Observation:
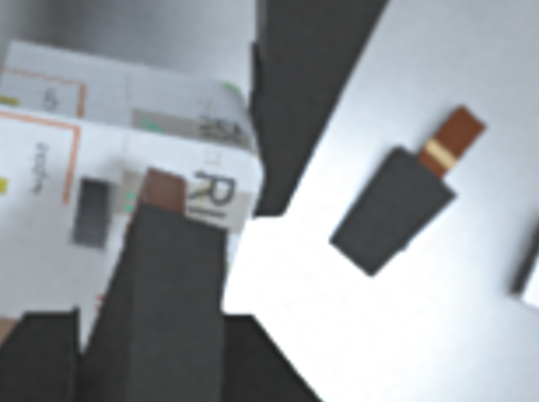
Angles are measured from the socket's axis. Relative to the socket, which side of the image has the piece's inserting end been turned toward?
Right
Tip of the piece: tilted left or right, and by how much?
Right by 2.5°
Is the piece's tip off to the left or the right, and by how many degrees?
The right, 2.5°
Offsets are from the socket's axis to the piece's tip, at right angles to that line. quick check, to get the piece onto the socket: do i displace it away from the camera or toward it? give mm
away from the camera, 8 mm
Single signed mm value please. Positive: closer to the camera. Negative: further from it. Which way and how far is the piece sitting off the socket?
8
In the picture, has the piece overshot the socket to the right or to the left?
It has overshot to the right.
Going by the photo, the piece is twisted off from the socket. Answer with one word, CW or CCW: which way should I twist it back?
CCW
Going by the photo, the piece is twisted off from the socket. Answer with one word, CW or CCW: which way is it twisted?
CW
